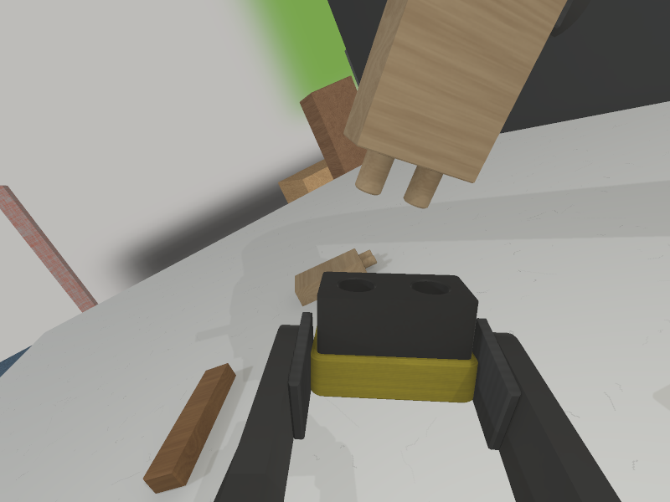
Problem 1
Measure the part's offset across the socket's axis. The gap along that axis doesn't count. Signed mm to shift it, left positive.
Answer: -1.7 mm
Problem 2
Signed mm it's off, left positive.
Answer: 1.7 mm
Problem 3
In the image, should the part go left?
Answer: No
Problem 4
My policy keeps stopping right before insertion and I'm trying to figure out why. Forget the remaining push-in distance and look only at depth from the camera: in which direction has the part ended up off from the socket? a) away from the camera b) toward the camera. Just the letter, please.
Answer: a
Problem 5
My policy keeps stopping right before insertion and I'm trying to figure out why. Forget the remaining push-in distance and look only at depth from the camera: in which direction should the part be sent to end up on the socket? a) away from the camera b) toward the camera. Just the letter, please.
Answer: b
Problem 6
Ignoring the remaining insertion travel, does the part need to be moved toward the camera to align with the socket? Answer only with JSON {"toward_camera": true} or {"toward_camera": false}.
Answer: {"toward_camera": true}
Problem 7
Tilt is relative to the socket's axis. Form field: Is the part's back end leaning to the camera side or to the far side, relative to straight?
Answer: The back end leans 5.7° to the camera side.
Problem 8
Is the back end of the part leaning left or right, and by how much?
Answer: Right, 19.2°
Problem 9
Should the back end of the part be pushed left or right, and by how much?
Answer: Left, 19.2°
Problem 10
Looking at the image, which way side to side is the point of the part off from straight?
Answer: Left
